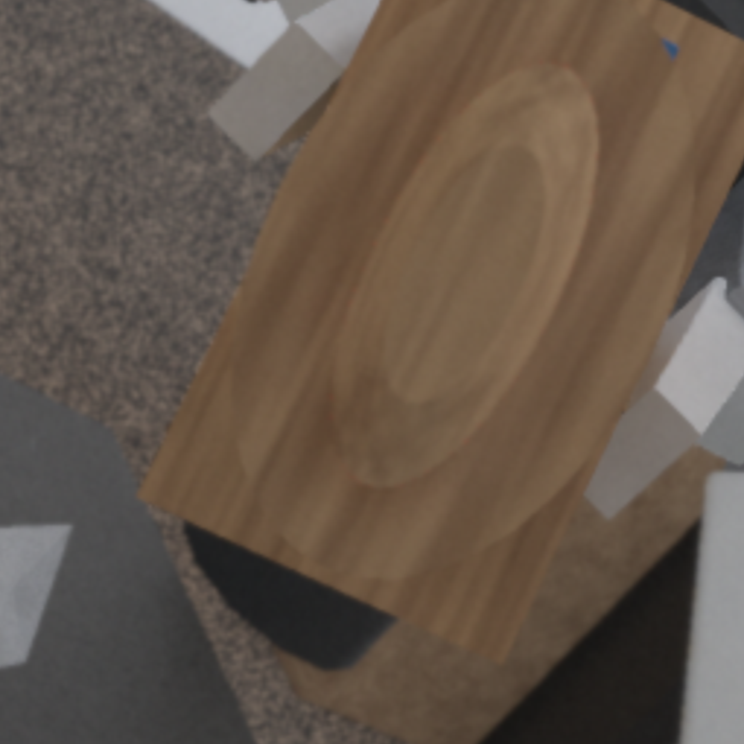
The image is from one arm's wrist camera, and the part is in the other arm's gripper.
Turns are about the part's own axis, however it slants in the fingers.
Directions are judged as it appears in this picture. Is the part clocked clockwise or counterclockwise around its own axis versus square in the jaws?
counterclockwise
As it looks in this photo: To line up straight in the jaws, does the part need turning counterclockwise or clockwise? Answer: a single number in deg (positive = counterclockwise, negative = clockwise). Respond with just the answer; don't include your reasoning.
-20.0
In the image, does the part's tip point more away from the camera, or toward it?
toward
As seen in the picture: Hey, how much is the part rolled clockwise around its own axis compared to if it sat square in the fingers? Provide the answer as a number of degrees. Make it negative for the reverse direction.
-20.0
